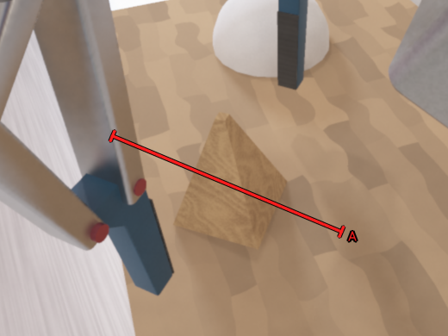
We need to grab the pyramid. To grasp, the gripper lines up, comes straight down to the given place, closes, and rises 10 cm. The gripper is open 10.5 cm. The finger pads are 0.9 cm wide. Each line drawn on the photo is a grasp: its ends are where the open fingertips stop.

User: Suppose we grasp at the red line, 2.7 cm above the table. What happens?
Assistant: It's held firmly, and lifts cleanly.
